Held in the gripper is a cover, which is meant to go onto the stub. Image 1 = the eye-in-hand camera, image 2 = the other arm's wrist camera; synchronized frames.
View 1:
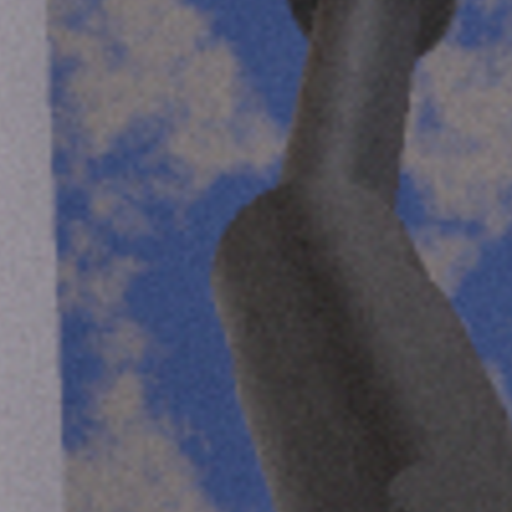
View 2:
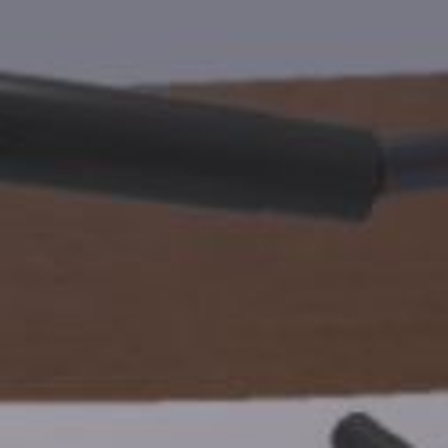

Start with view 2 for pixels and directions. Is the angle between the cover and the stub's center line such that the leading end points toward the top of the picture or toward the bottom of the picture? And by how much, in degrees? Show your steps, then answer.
Leading end at [364, 176]
50 mm back along its center line: [17, 129]
If it were straight, that would be at [16, 214]
The difference has a component of 83.5 px toward the top of the picture
At about 7.22 px/mm, that's 83.5 / 7.22 = 11.6 mm
Its rear end leans asin(11.6 / 50) = 13° that way, so its leading end points toward the bottom of the picture
Final answer: 13° down

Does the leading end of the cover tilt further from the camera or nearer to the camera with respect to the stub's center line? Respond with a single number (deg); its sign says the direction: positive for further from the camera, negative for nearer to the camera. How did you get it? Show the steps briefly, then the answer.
If it were straight, the cover would be seen about 75° from end-on
It's seen about 72° from end-on
Its rear end leans 75 - 72 = 3° nearer to the camera, so its leading end points further from the camera
Final answer: +3

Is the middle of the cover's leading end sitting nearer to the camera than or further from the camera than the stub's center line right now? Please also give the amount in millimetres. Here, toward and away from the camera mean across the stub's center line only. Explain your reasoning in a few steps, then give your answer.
View 2: leading end at [364, 176], stub at [374, 167]
View 1: leading end at [312, 271], stub at [326, 249]
Let g be the gap along the axis, d the offset away from view 2's camera, and s the offset downward in view 2
s ≈ 1.2 mm
In view 2 it looks 1.6 mm out along the axis: 0.96 g + 0.27 d = 1.6
In view 1 it looks 1.7 mm out along the axis: 0.42 g - 0.8 d + 0.44 s = 1.7
Solving: g = 1.8 mm, d = -0.5 mm
Final answer: 0.5 mm nearer

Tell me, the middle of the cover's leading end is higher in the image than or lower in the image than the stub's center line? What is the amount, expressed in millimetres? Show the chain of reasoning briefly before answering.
Leading end at [364, 176], stub at [374, 167]
Gap along the axis ≈ 1.8 mm
Pushed straight on, it lands at [376, 174]
Its miss has a component of 7.9 px toward the bottom of the picture
Scale that way ≈ 6.81 px/mm
Offset = 7.9 / 6.81 = 1.2 mm
Final answer: 1.2 mm lower

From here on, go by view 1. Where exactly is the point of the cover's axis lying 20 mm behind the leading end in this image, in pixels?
[362, 390]

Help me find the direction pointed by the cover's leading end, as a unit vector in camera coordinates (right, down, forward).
[-0.22, -0.42, 0.88]

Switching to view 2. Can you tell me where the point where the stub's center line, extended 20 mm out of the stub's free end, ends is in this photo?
[239, 182]

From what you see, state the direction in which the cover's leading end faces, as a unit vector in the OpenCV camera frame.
[0.96, 0.13, 0.26]

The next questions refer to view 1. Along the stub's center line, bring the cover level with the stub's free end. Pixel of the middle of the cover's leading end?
[314, 260]
